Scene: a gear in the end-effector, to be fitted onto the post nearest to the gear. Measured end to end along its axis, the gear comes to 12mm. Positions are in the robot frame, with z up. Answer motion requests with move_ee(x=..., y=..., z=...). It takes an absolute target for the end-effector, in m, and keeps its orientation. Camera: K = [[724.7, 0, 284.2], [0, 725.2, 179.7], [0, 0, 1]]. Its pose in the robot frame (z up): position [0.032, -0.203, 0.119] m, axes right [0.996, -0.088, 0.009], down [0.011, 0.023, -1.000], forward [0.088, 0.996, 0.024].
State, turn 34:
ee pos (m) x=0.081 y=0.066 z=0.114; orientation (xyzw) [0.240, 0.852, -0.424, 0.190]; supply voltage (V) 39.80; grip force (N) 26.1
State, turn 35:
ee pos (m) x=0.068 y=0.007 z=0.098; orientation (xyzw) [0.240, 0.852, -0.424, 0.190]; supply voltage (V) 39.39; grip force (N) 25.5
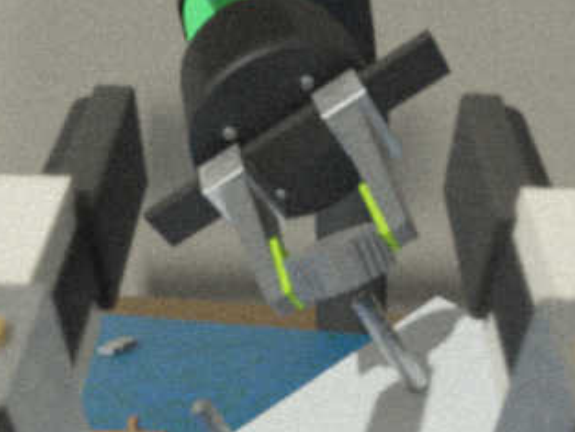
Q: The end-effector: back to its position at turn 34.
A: move_ee(x=0.081, y=0.066, z=0.114)
